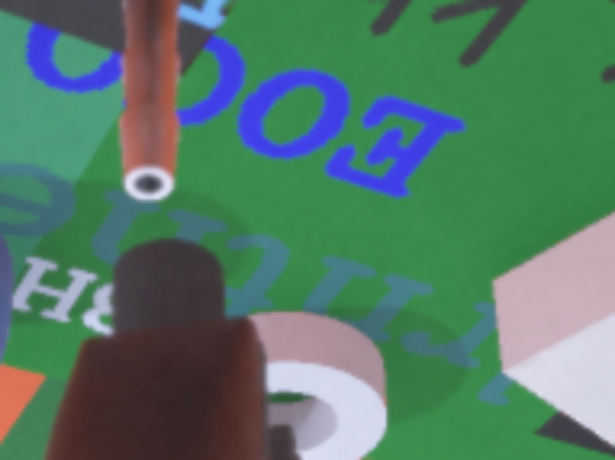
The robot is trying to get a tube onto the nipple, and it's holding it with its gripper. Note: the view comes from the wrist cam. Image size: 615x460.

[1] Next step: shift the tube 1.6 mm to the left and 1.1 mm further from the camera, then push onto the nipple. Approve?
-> Yes. It's already straight, so go ahead.
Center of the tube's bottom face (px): [168, 272]
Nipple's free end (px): [148, 184]
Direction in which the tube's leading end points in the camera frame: [-0.01, -0.83, 0.56]
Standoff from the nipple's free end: 9.6 mm
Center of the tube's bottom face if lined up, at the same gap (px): [147, 281]
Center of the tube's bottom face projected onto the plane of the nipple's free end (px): [168, 174]
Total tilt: 1°
